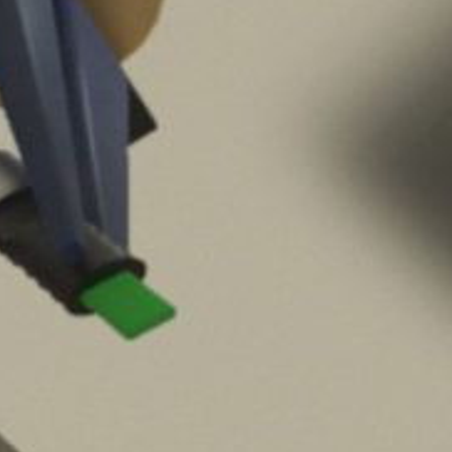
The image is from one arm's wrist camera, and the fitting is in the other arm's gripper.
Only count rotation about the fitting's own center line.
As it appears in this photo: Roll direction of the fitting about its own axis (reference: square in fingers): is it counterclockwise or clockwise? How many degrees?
16° clockwise
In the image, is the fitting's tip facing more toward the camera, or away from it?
Toward
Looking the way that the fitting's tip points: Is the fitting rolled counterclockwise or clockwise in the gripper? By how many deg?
16° counterclockwise
